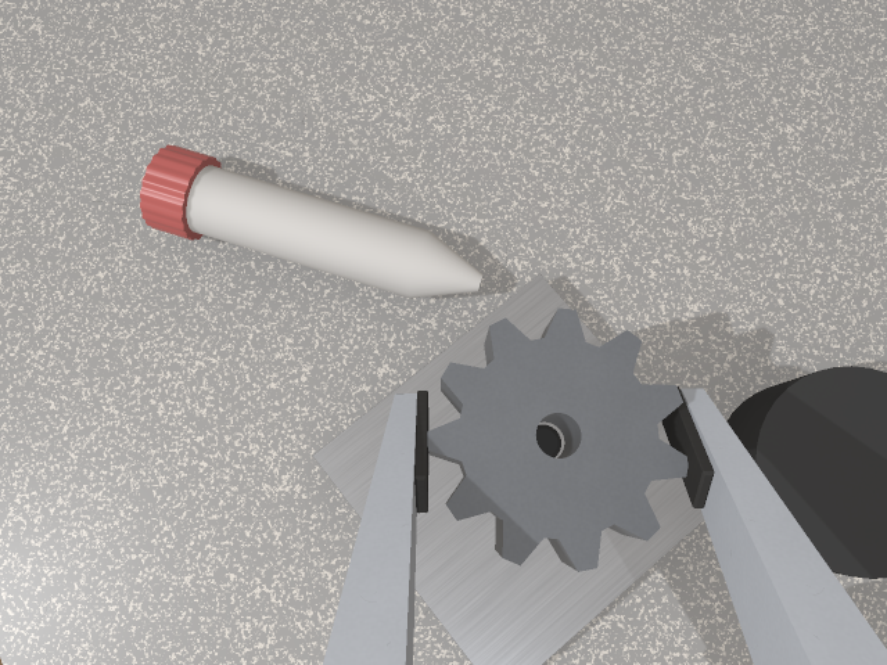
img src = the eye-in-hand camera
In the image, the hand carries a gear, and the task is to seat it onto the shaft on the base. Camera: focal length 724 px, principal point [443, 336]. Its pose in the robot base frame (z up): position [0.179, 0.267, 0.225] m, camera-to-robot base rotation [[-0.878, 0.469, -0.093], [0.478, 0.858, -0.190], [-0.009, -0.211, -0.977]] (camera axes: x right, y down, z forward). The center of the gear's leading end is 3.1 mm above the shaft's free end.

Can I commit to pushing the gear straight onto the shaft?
Yes. It's lined up and straight, so slide it straight on.

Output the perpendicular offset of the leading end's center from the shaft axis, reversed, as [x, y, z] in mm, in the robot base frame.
[-0.2, 0.0, 0.0]

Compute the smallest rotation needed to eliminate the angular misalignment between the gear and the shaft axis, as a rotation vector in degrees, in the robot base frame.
[1, 0, 0]

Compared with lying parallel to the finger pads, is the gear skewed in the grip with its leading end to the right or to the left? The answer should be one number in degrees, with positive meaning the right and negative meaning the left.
-1
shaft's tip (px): [543, 442]
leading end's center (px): [544, 442]
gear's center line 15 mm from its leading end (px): [554, 437]
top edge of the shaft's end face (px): [543, 428]
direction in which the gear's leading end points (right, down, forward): [0.00, 0.21, 0.98]
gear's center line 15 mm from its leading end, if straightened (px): [553, 437]
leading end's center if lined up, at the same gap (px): [545, 441]
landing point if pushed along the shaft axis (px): [542, 442]
